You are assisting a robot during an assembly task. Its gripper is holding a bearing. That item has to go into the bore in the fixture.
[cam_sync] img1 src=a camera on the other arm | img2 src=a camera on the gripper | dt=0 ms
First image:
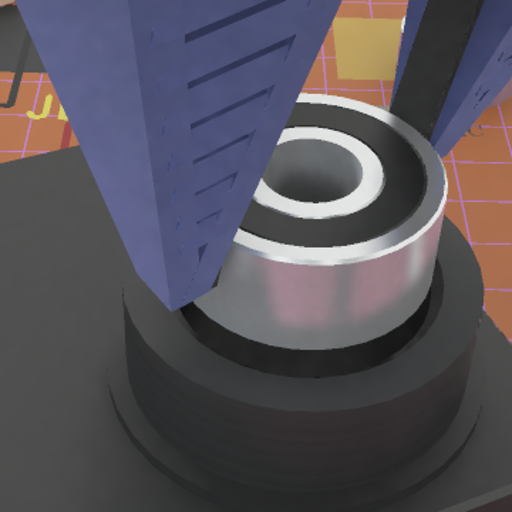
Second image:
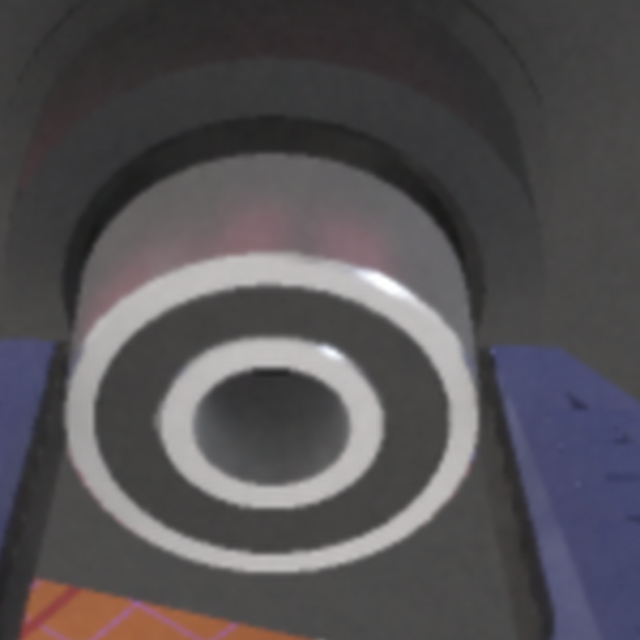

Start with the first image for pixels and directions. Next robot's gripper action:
It's lined up and straight, so push it straight in.
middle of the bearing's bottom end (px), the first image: [304, 255]
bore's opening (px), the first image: [303, 272]
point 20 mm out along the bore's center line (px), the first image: [316, 104]
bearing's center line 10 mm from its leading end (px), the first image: [310, 174]
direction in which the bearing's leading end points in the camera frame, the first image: [-0.04, 0.75, 0.66]
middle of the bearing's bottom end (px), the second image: [273, 318]
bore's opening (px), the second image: [273, 298]
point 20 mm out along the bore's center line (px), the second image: [270, 513]
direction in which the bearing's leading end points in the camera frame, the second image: [0.02, -0.60, 0.80]
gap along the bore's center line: 2.2 mm
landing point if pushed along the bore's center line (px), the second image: [273, 298]
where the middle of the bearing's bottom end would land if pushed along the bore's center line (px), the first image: [303, 272]
